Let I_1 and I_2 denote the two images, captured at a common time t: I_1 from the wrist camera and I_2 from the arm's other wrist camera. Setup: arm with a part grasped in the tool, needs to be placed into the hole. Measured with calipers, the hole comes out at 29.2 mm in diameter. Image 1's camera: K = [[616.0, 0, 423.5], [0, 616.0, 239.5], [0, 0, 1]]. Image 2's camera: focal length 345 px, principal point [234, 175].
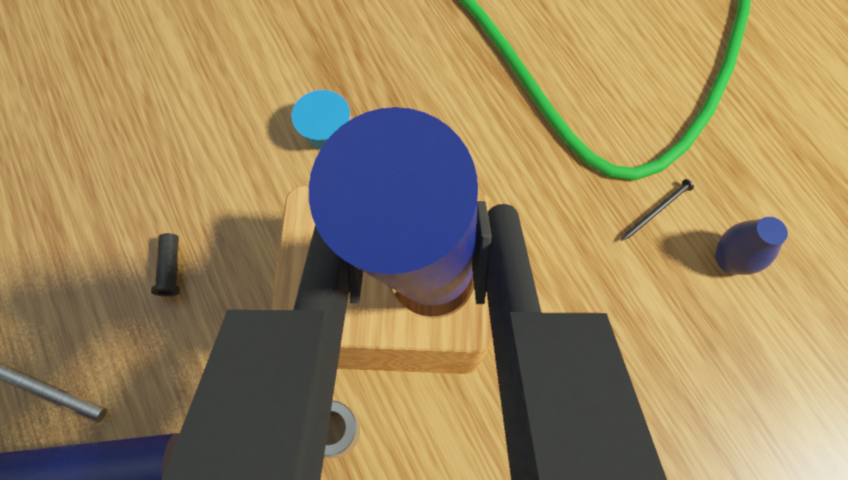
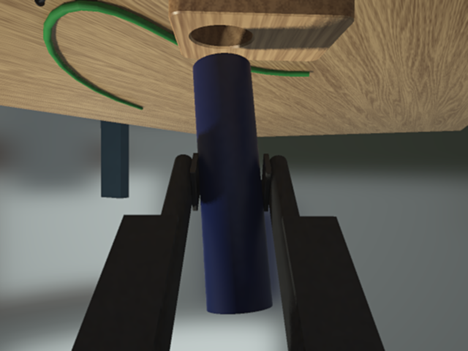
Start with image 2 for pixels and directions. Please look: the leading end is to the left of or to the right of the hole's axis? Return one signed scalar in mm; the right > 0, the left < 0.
0
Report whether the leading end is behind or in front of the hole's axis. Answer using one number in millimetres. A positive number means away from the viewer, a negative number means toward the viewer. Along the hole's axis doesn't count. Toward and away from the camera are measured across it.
-1
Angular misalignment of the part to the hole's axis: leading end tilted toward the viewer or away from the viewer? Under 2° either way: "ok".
away
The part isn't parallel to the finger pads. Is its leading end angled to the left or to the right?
left
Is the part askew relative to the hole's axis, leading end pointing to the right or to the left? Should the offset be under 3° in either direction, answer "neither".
left
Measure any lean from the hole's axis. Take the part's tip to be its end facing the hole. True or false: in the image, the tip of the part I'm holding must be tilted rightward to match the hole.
True
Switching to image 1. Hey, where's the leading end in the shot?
[432, 263]
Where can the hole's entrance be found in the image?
[431, 275]
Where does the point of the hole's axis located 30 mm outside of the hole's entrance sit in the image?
[433, 245]
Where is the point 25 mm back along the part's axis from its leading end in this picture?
[427, 254]
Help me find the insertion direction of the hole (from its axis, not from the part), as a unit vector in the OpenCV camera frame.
[-0.01, 0.36, 0.93]
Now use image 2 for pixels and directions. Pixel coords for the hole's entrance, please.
[221, 38]
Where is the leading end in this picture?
[221, 68]
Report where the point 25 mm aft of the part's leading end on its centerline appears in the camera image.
[225, 118]
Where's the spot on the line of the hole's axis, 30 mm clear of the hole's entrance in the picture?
[221, 101]
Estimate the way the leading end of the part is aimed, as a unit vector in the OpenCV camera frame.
[-0.08, -0.98, 0.19]
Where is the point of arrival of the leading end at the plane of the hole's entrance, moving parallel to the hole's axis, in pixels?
[222, 37]
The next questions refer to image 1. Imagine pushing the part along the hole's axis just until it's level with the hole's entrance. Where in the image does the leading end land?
[431, 277]
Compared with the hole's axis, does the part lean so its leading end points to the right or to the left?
right
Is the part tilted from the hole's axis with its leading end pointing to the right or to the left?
right
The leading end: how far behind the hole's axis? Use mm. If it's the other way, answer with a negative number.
-1
